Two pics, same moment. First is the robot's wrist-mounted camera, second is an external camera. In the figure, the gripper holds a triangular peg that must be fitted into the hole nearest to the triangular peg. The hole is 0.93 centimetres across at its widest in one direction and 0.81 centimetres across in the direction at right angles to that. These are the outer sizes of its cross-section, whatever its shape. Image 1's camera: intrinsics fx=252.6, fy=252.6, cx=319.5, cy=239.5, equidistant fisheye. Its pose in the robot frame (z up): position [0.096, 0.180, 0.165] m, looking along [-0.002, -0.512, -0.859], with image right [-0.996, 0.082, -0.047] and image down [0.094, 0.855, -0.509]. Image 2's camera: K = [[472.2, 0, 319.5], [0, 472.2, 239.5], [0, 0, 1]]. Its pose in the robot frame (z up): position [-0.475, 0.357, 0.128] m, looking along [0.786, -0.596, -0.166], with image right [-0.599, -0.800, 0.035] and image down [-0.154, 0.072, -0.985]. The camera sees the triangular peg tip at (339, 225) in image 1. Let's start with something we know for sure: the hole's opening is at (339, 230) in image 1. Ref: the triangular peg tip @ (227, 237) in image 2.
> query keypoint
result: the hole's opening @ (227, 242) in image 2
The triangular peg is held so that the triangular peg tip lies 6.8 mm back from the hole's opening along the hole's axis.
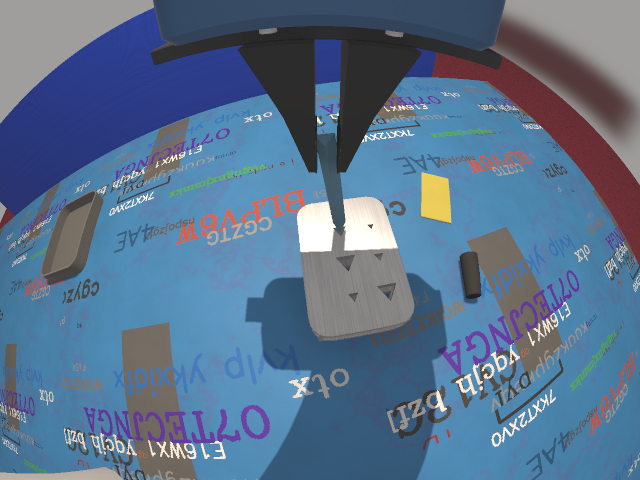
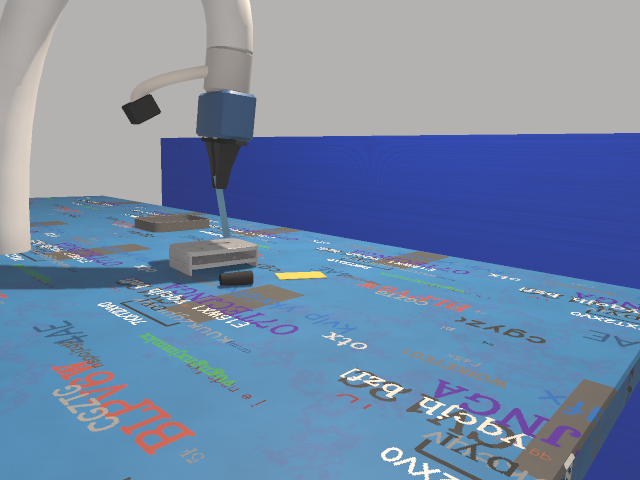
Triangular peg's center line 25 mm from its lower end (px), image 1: (336, 207)
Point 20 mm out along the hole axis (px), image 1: (340, 213)
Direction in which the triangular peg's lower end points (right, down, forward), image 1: [0.14, 0.39, 0.91]
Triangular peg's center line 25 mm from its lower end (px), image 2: (224, 218)
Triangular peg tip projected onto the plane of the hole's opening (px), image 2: (227, 242)
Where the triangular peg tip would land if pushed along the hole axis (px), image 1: (339, 231)
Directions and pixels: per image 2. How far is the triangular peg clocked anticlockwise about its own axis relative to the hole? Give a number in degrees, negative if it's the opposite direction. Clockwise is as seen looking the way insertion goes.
-8
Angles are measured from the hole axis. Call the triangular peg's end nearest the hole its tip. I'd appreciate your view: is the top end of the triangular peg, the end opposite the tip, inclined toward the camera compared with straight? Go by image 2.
No
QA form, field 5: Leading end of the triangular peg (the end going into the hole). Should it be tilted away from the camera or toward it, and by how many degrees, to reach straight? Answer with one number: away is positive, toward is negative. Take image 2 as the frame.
2°
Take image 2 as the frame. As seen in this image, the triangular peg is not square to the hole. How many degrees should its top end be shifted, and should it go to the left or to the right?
9 degrees, to the right
